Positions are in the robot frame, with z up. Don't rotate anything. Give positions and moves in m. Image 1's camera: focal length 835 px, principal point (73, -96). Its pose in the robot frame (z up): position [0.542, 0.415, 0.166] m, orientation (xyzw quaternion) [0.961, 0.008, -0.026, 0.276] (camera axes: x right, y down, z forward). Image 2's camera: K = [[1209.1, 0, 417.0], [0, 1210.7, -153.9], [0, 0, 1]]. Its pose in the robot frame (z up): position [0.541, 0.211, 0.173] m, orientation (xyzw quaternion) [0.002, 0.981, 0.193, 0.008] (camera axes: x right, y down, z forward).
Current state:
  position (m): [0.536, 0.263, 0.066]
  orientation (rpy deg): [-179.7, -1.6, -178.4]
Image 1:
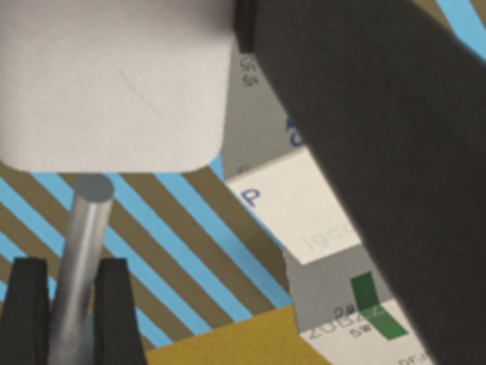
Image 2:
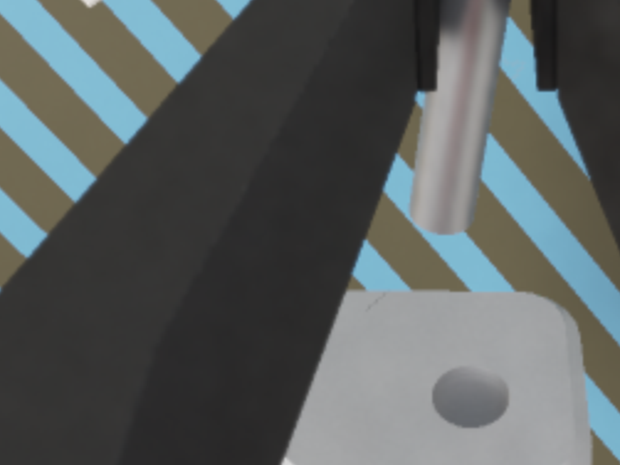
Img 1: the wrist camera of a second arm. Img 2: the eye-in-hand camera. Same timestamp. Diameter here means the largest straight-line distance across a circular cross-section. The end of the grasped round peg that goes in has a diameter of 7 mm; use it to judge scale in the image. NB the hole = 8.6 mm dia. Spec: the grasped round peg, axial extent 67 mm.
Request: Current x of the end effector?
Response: 0.536 m
